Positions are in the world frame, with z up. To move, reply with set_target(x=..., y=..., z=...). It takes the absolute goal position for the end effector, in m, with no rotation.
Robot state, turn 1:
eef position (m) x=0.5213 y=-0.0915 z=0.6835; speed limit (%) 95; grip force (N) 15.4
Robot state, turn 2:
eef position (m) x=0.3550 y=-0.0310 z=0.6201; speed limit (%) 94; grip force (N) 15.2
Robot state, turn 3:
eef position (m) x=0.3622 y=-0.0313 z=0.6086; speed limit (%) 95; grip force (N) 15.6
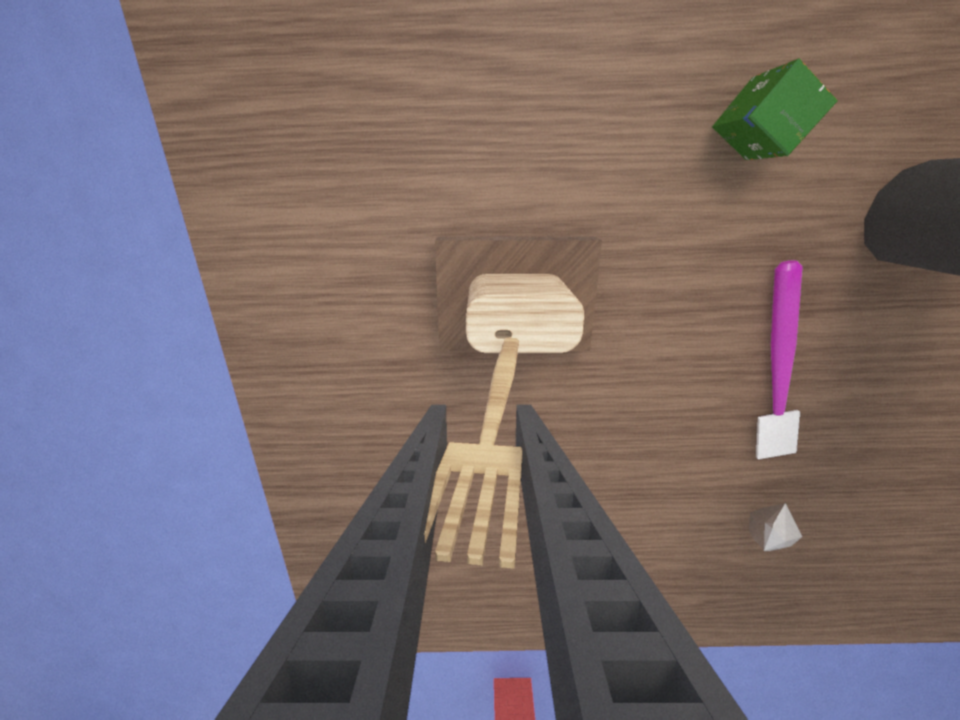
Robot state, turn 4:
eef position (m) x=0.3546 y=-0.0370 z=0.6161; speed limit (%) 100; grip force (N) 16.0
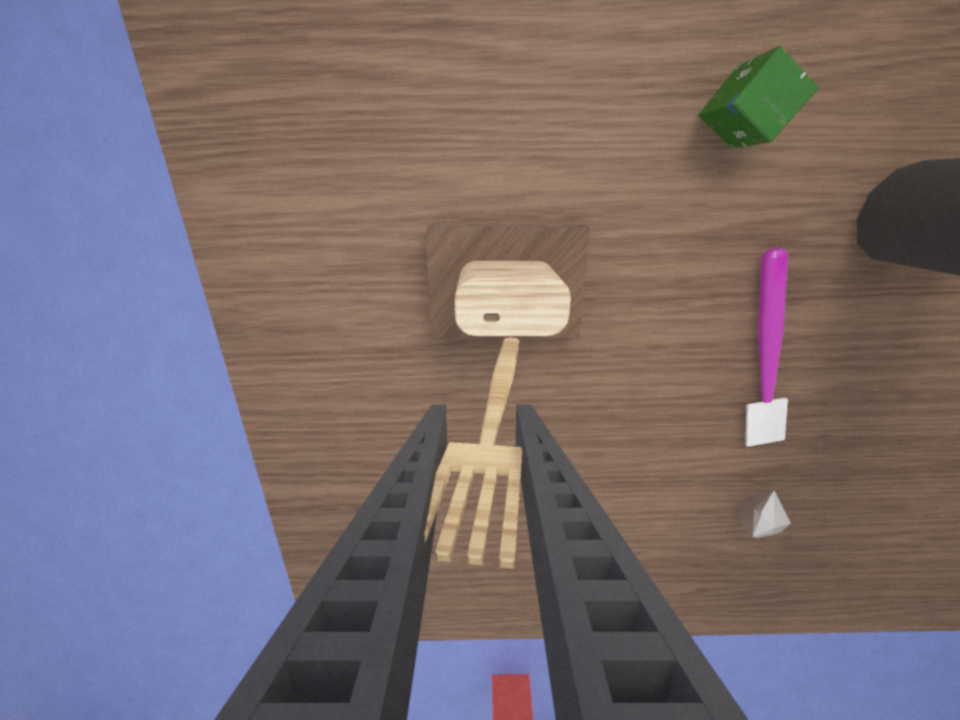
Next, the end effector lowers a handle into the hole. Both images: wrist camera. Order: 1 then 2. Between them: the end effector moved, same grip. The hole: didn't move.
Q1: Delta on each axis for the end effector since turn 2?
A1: x=-0.0004 y=-0.0060 z=-0.0040

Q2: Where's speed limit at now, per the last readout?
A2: 100%

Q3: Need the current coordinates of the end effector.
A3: x=0.3546 y=-0.0370 z=0.6161
